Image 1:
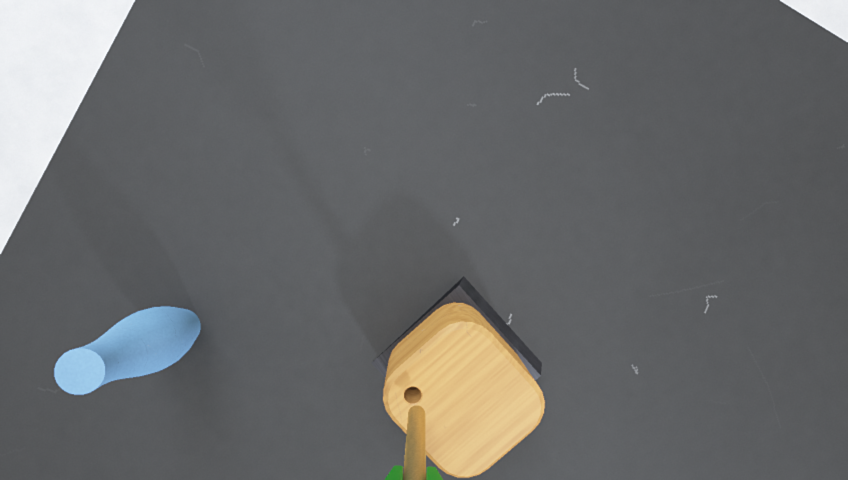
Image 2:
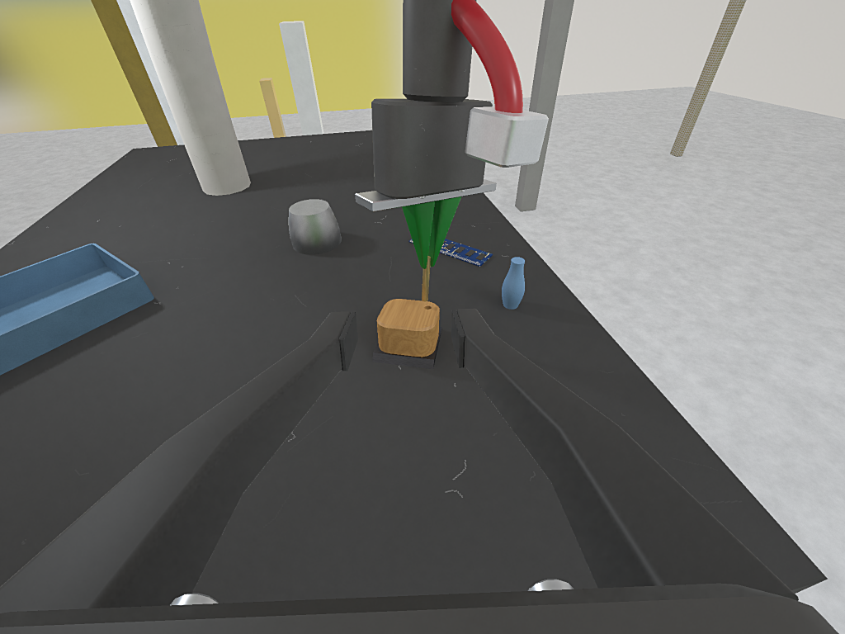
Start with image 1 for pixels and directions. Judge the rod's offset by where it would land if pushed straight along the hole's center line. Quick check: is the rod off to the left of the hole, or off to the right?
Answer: It's off to the right.

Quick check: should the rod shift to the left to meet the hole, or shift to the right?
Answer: It should shift to the left.

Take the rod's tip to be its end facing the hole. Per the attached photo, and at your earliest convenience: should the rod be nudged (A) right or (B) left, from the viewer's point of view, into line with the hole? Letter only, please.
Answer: B

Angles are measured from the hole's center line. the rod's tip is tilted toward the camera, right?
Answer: no

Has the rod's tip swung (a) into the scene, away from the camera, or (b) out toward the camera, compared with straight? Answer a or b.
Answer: a

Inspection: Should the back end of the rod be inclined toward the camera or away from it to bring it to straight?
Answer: The back end should be inclined 3° away from the camera.

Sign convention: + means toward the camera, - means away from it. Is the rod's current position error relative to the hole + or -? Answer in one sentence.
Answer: The error is -.

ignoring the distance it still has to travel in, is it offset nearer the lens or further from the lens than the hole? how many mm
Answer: further from the lens, 2.7 mm
